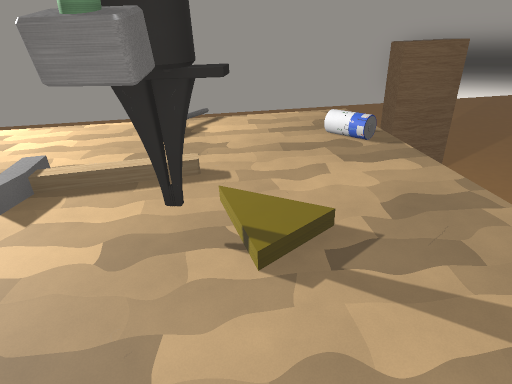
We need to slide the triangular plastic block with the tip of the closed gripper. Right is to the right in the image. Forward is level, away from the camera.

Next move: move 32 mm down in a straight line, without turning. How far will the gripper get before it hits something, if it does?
About 22 mm
